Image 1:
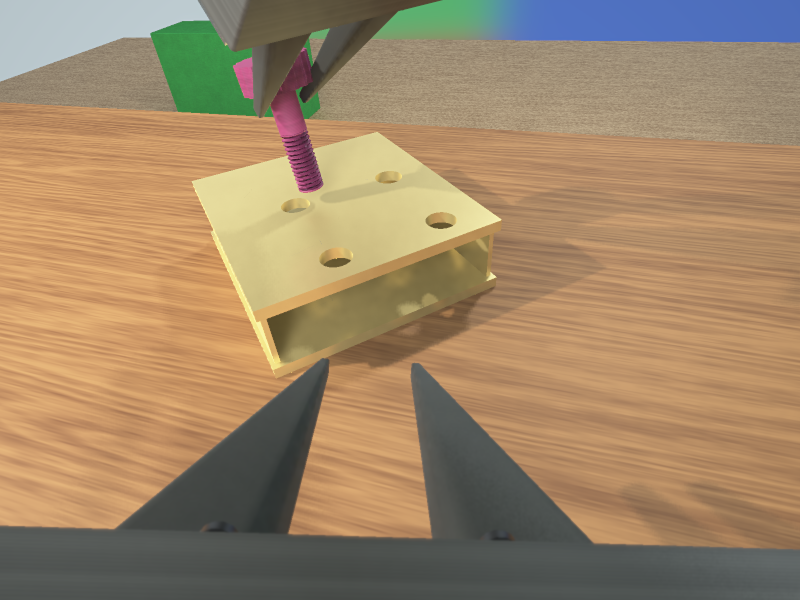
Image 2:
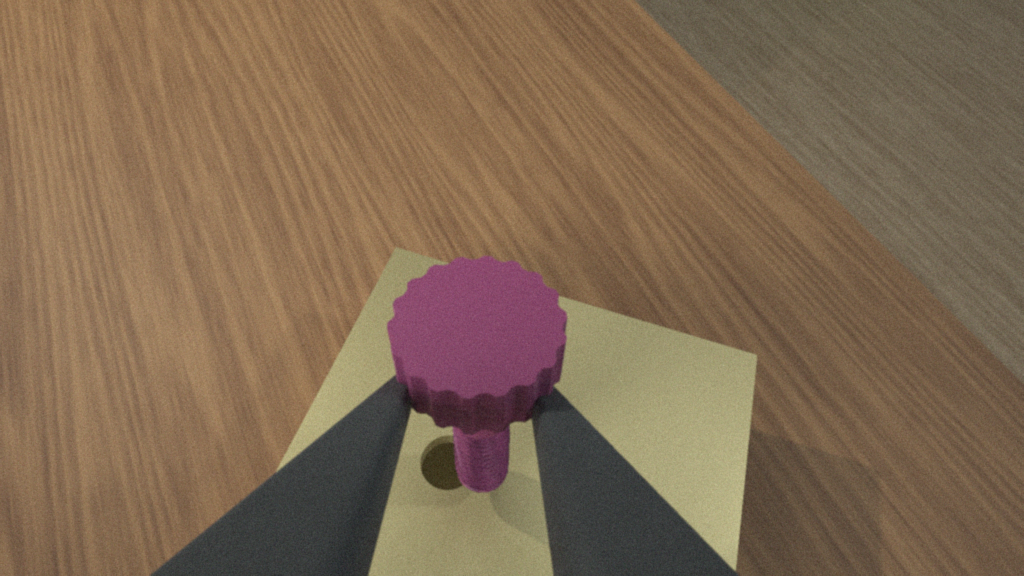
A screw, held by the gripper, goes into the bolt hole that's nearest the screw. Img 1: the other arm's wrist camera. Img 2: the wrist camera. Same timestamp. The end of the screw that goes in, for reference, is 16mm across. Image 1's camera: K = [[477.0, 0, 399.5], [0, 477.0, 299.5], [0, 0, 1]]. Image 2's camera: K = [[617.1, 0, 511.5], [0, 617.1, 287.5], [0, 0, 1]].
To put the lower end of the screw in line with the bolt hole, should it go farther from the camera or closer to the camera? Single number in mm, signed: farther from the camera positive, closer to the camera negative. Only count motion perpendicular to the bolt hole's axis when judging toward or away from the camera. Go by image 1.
-1.7

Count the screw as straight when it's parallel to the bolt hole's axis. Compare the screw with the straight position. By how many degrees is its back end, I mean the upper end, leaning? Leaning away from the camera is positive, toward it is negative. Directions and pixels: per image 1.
+5.4°

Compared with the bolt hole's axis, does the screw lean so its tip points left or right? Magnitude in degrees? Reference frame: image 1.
6.1° right

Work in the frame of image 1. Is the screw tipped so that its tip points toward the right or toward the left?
Its tip points toward the right.
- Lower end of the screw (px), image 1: [311, 187]
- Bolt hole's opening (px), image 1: [295, 205]
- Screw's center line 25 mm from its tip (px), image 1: [298, 146]
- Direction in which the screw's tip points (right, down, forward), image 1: [0.18, 0.78, 0.60]
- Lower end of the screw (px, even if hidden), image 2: [482, 468]
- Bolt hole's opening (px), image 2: [448, 462]
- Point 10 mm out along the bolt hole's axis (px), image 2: [447, 451]
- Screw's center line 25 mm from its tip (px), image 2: [481, 428]
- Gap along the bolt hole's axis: 9.0 mm
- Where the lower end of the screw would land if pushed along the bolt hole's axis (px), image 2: [481, 477]
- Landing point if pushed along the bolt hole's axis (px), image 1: [314, 200]
